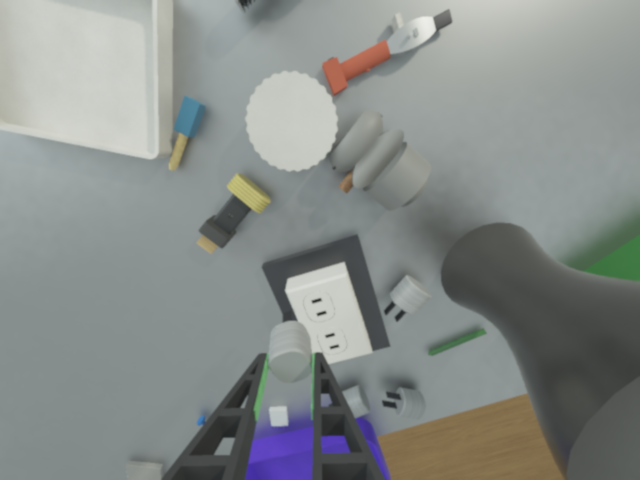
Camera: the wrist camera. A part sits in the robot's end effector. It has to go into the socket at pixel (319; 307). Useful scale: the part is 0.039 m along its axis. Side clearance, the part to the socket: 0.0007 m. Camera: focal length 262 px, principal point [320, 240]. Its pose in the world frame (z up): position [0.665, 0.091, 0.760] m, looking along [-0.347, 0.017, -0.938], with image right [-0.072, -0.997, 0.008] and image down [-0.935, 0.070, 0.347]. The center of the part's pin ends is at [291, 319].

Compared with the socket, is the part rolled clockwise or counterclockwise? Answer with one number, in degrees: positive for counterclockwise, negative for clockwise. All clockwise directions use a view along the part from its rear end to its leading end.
2

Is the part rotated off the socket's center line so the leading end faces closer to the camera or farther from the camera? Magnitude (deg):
4° closer

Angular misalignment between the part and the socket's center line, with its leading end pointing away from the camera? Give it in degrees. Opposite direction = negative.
-4

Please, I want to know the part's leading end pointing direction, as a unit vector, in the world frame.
[0.08, 0.09, -0.99]

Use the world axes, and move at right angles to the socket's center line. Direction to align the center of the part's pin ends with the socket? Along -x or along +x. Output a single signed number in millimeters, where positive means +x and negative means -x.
-12.1

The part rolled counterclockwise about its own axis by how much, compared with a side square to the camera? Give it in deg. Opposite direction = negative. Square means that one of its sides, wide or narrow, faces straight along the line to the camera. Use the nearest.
23

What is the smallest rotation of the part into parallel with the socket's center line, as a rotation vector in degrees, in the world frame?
[-5, 5, 0]

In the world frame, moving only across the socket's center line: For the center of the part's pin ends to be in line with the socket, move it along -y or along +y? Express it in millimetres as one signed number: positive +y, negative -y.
-18.6

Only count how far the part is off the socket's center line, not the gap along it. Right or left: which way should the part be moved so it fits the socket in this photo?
right

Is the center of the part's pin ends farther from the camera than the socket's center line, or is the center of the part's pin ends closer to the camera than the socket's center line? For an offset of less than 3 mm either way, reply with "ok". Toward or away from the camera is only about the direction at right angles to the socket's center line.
Closer

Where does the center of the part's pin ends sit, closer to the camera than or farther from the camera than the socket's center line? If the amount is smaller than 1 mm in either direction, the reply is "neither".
Closer

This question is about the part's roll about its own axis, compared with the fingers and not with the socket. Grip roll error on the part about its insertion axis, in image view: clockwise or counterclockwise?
counterclockwise

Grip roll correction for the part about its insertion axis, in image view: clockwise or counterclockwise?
clockwise
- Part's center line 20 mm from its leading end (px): [291, 341]
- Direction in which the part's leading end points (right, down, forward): [-0.10, -0.41, 0.90]
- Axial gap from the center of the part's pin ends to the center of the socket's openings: 29.2 mm
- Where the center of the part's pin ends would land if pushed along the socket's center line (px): [294, 295]
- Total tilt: 7°
